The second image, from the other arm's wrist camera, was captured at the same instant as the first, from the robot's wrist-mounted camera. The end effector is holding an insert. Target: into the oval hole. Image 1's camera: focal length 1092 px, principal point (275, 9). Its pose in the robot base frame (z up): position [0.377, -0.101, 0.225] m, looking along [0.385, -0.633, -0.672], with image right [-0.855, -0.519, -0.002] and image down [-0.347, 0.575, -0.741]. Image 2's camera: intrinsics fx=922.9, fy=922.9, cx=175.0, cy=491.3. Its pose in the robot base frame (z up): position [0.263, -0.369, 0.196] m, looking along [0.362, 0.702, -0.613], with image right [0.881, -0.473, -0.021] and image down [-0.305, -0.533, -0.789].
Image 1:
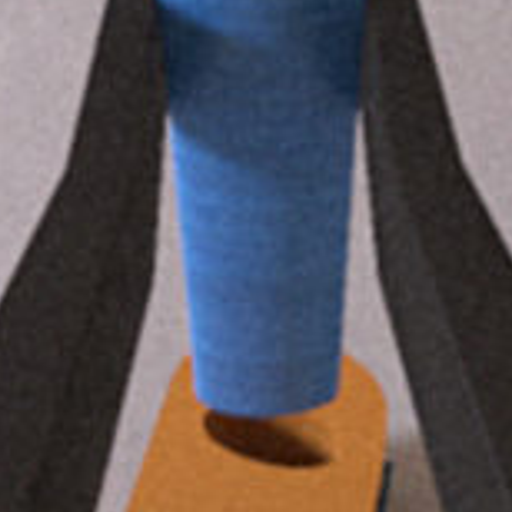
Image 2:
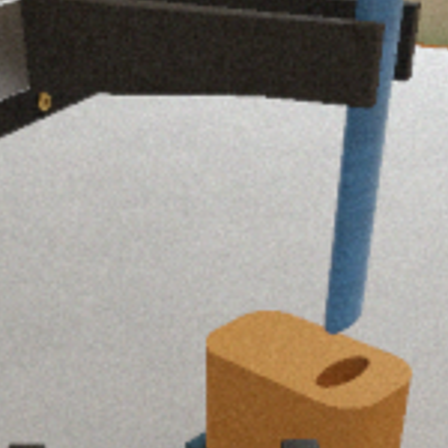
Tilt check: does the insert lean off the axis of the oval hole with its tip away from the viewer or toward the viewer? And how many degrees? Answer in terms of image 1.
1° toward
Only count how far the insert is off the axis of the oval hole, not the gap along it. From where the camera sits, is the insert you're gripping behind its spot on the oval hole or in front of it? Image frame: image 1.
In front
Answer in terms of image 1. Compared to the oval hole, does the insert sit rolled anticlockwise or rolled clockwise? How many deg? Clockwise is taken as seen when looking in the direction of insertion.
15° anticlockwise
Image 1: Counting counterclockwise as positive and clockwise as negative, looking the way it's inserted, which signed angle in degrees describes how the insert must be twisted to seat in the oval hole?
-15°
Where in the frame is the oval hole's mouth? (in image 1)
(271, 434)
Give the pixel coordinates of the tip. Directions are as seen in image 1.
(267, 393)
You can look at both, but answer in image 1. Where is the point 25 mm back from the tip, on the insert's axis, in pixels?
(266, 300)
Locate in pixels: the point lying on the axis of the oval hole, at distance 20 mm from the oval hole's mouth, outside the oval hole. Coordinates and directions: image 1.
(270, 372)
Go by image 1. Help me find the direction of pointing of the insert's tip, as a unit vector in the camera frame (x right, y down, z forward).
[0.00, 0.75, 0.66]
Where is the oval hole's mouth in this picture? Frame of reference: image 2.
(342, 371)
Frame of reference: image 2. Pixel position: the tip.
(343, 320)
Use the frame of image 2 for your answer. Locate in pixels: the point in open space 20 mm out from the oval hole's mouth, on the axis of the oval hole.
(349, 312)
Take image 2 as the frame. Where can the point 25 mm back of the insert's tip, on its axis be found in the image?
(352, 239)
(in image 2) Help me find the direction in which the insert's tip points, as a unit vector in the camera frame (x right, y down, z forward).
[0.01, 0.79, 0.62]
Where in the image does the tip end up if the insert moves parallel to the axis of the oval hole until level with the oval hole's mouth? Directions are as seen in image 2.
(338, 369)
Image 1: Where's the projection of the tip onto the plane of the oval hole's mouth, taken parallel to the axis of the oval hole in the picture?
(268, 444)
